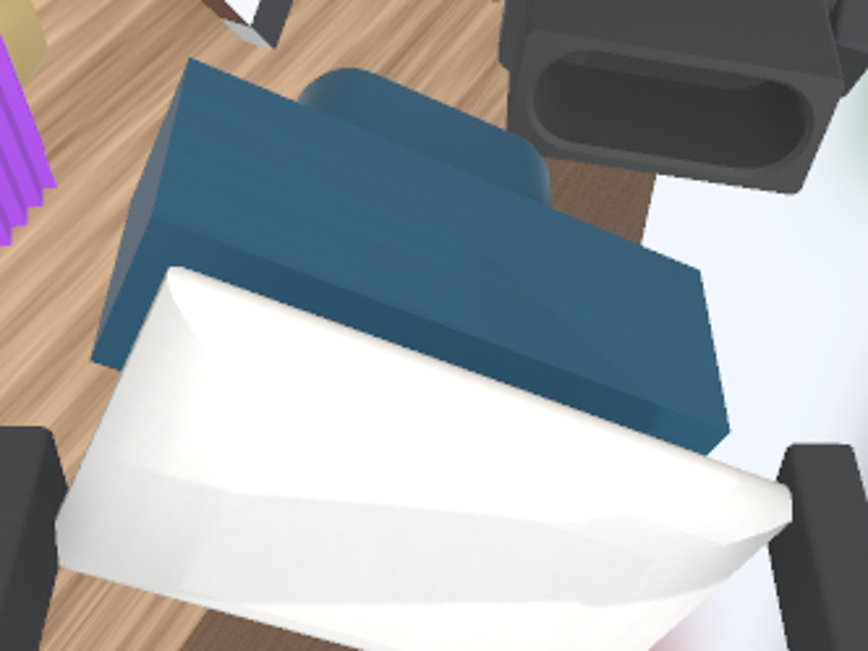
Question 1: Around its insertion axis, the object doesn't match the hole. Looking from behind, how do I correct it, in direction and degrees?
Counter-clockwise by 19°
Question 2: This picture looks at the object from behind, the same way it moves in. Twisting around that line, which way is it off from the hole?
Clockwise.
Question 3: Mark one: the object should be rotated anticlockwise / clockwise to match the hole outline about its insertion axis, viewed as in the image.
anticlockwise
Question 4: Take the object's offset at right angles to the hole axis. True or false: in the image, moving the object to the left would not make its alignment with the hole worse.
False
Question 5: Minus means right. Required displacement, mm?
-28 mm
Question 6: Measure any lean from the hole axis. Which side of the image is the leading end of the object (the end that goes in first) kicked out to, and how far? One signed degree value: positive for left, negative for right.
3°
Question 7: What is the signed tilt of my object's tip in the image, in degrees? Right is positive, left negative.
-3°
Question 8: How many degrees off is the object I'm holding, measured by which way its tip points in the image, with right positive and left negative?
-3°
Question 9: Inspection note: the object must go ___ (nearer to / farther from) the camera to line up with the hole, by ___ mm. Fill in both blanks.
Nearer to, 3 mm
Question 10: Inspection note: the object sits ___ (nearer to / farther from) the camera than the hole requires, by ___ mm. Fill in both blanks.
Farther from, 3 mm
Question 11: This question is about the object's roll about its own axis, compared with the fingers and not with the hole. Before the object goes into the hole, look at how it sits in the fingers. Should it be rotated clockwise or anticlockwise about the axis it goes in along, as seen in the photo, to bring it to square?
It should be rotated anticlockwise.
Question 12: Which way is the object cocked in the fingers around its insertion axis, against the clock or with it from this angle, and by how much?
With the clock, 25°
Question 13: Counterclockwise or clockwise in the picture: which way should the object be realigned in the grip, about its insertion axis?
counterclockwise
